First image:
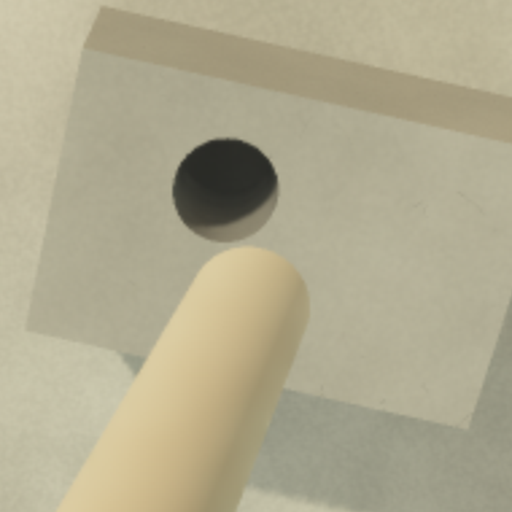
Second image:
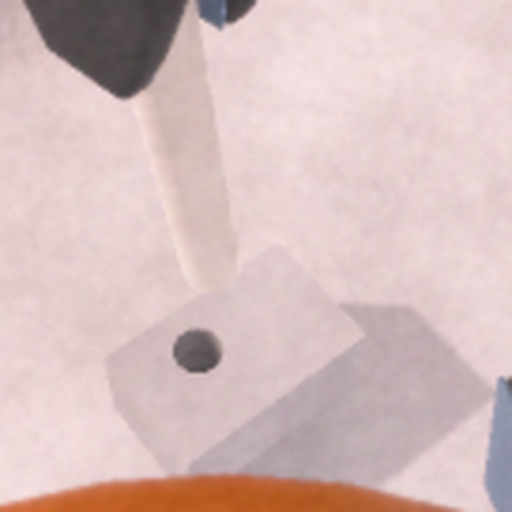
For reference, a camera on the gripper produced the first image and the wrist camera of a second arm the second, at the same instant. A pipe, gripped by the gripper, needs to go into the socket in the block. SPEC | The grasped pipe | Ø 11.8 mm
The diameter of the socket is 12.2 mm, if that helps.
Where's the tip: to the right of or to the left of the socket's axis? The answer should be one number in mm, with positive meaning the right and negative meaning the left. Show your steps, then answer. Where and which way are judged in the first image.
Tip at x=249, y=306, socket at x=225, y=190
Gap along the axis ≈ 36.9 mm
Pushed straight in, it lands at x=248, y=208
Its miss has a component of 23.9 px to the right
Scale that way ≈ 8.73 px/mm
Offset = 23.9 / 8.73 = 2.7 mm
So: 2.7
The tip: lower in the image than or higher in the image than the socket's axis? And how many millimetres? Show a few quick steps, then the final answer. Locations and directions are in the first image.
Tip at x=249, y=306, socket at x=225, y=190
Gap along the axis ≈ 36.9 mm
Pushed straight in, it lands at x=248, y=208
Its miss has a component of 16.9 px toward the bottom of the picture
Scale that way ≈ 8.57 px/mm
Offset = 16.9 / 8.57 = 2.0 mm
So: lower, 2.0 mm
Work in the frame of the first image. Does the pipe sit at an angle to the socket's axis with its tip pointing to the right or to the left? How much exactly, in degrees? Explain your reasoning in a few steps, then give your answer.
Tip at x=249, y=306
30 mm back along its center line: x=195, y=417
If it were straight, that would be at x=250, y=417
The difference has a component of 55.0 px to the left
At about 12.23 px/mm, that's 55.0 / 12.23 = 4.5 mm
Its tail end leans asin(4.5 / 30) = 9° that way, so its tip points to the right
So: right, 9°
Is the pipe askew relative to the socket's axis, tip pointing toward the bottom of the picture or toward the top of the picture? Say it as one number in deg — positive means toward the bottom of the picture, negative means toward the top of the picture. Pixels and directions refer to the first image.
-1
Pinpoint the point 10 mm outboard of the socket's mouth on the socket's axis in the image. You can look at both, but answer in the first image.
x=224, y=213
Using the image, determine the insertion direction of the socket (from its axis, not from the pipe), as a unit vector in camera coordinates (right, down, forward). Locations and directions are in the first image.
[0.10, -0.42, 0.90]
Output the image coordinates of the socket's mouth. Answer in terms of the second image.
x=198, y=350
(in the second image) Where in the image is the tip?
x=211, y=267
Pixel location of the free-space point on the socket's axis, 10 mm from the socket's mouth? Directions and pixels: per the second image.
x=197, y=331
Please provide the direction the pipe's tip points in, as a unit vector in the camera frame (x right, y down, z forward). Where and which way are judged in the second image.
[0.07, 0.34, 0.94]
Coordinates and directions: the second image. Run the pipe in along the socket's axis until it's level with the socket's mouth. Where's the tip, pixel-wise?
x=211, y=347
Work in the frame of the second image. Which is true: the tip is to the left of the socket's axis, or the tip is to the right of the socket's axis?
right
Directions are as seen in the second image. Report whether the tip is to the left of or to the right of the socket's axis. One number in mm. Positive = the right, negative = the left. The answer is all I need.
3.3
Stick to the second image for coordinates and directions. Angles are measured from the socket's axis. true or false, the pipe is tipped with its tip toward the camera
false
